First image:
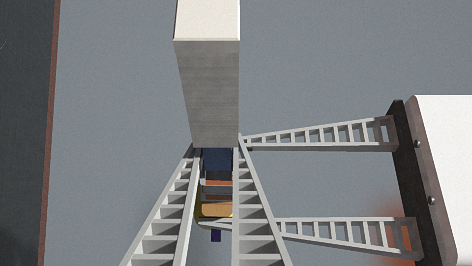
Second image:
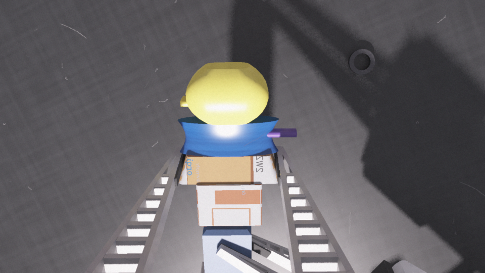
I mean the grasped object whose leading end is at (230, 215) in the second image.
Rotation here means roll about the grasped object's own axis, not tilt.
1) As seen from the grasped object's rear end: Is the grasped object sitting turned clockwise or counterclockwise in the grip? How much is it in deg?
0°
